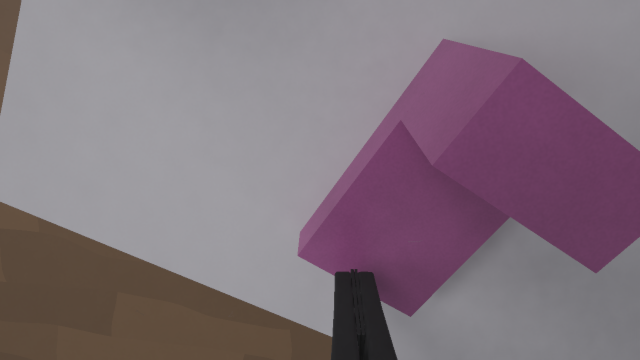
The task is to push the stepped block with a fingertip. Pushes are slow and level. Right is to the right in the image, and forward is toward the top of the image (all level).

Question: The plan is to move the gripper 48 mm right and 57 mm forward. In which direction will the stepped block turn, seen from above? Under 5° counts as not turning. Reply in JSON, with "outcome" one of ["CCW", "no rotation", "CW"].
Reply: {"outcome": "no rotation"}
